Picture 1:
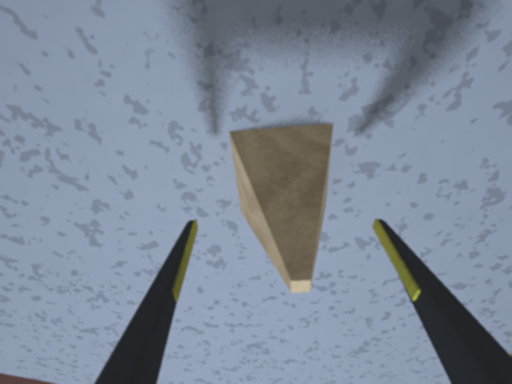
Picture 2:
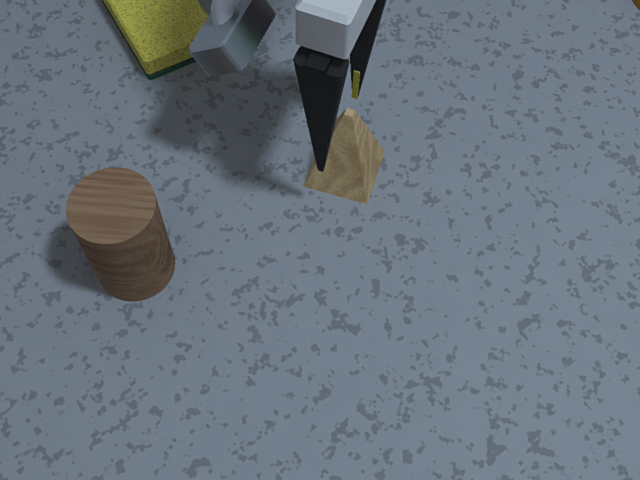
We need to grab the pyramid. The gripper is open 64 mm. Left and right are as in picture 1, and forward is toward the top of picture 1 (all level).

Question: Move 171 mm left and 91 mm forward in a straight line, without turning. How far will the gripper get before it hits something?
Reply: About 162 mm
